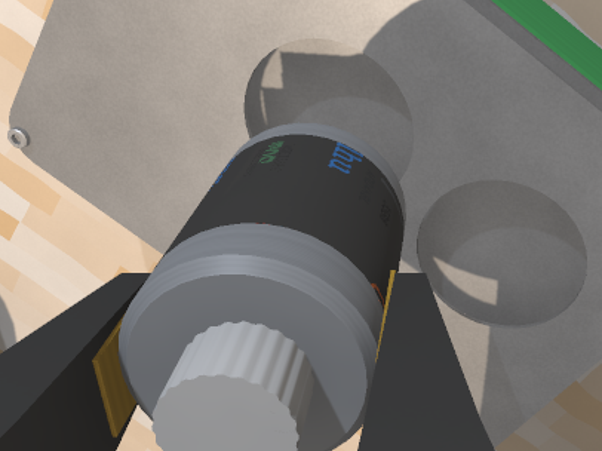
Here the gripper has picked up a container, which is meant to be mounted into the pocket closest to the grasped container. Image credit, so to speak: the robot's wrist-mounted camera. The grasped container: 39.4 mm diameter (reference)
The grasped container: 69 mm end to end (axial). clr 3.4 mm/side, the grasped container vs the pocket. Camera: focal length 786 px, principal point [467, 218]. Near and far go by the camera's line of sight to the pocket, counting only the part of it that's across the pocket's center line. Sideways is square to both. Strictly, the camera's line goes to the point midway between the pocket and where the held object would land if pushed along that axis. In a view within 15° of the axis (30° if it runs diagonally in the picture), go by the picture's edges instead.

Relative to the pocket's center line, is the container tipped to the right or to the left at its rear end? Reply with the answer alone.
right
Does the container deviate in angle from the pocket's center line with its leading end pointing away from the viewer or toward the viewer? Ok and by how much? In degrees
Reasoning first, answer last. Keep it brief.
If it were straight, the container would be seen about 37° from end-on
It's seen about 28° from end-on
Its rear end leans 37 - 28 = 9° toward the viewer, so its leading end points away from the viewer
Final answer: away, 9°
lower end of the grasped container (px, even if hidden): [314, 206]
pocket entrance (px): [327, 126]
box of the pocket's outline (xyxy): [244, 38, 413, 206]
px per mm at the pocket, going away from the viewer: 3.3
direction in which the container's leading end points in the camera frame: [0.00, -0.45, 0.89]
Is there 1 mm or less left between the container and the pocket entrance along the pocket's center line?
no
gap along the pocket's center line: 38.4 mm
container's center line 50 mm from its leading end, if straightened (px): [193, 352]
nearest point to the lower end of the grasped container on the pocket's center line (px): [261, 194]
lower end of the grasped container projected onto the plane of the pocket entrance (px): [372, 137]
